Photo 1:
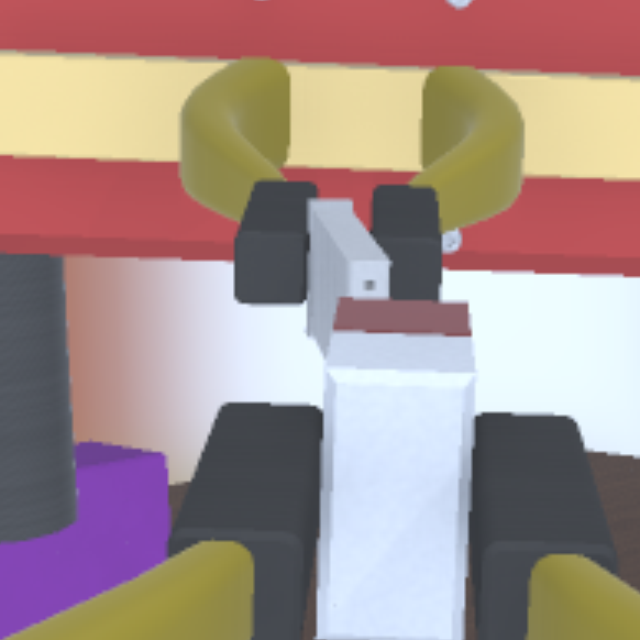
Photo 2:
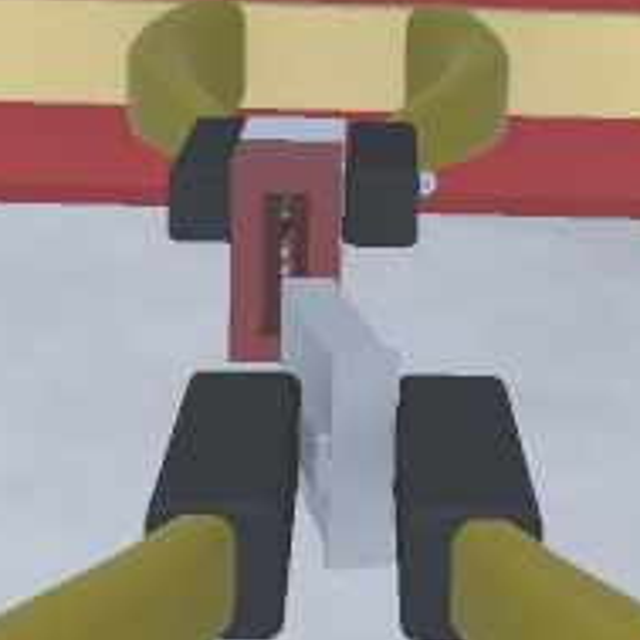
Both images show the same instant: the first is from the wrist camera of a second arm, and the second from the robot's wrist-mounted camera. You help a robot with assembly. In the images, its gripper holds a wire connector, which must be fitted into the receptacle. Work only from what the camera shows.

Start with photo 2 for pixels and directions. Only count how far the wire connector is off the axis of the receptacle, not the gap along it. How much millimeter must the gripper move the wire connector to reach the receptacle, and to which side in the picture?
3.6 mm to the left
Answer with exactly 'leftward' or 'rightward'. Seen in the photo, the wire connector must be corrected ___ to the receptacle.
leftward
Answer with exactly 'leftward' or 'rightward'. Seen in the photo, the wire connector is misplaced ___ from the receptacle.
rightward
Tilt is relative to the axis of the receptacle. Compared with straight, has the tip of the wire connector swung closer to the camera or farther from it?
farther
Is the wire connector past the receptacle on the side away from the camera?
No
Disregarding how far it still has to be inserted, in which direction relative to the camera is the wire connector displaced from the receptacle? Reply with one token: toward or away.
toward
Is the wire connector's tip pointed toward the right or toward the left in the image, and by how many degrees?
Toward the left, 12°
